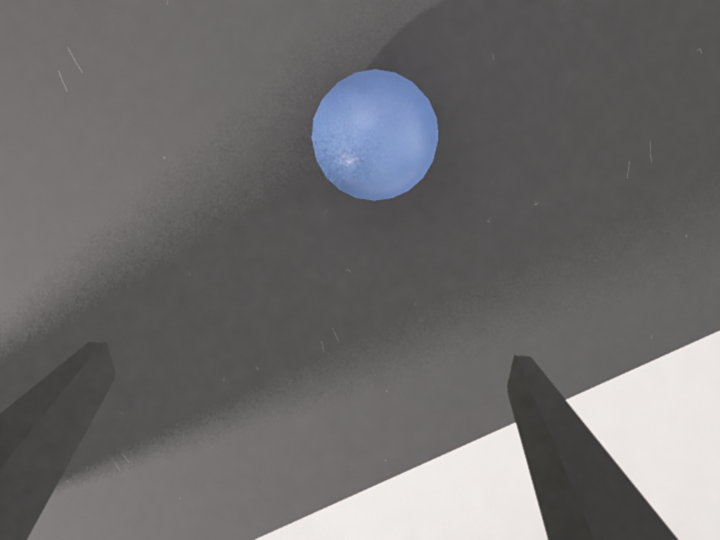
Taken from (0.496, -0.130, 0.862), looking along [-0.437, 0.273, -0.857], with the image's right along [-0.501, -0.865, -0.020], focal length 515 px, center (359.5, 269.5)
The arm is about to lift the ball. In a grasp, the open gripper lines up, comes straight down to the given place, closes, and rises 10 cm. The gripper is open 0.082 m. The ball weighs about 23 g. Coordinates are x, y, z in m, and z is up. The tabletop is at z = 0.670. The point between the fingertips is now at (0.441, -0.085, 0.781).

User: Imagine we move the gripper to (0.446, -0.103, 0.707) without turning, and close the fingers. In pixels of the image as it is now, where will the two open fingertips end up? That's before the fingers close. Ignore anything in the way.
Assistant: (246, 169) and (505, 177)

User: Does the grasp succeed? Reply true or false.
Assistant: false

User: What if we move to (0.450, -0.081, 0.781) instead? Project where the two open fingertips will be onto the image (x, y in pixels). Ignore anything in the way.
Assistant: (65, 333) and (476, 346)

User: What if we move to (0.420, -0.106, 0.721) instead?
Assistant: (293, 249) and (555, 257)

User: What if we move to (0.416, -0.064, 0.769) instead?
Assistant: (143, 420) and (461, 431)

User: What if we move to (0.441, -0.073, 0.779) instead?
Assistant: (75, 371) and (456, 383)

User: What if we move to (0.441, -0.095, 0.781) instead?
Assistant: (149, 337) and (559, 351)

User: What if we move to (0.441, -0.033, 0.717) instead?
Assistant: (82, 289) and (323, 296)

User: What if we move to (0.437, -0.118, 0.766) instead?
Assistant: (266, 268) and (645, 280)
